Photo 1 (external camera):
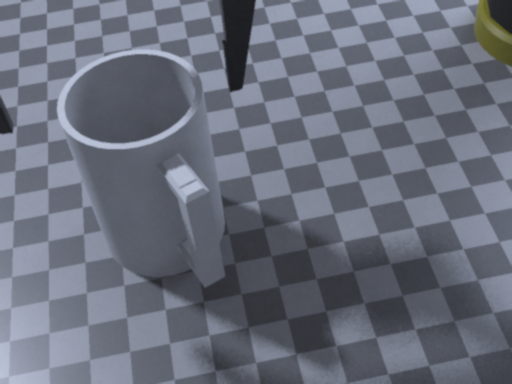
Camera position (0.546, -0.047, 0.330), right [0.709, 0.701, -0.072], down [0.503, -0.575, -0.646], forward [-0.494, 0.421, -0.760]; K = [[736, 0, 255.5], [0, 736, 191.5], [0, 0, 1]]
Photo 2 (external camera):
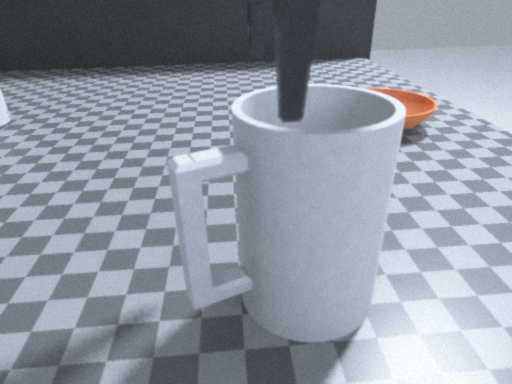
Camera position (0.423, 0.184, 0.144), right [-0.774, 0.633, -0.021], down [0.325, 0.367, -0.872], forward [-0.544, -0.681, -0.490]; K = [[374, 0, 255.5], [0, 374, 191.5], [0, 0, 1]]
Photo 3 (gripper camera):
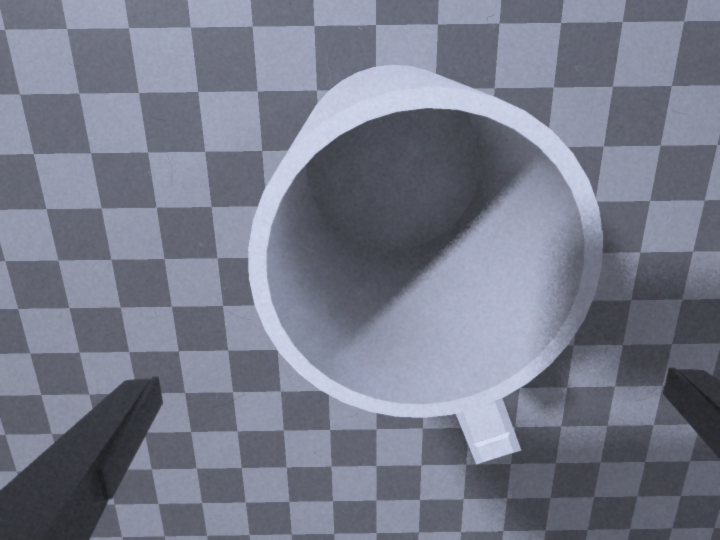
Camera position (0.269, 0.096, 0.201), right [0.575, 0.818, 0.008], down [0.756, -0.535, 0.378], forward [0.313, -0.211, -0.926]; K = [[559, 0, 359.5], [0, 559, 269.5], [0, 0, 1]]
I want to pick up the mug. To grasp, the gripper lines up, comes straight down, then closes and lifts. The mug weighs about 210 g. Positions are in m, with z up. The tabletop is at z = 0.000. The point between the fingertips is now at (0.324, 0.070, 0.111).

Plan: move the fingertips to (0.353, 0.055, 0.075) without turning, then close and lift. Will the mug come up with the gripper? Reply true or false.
true
